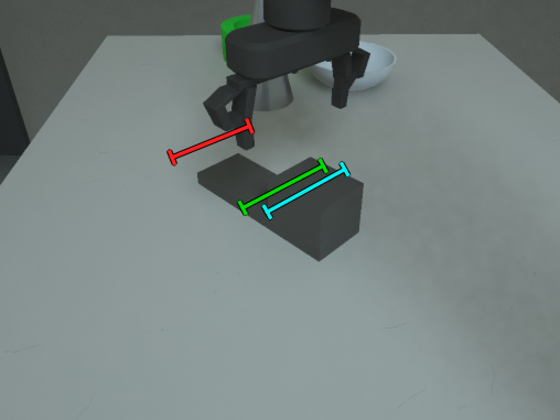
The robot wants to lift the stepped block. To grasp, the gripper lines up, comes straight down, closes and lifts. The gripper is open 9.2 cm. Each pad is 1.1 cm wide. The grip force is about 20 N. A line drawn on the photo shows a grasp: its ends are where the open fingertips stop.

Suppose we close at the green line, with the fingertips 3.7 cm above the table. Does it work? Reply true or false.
true
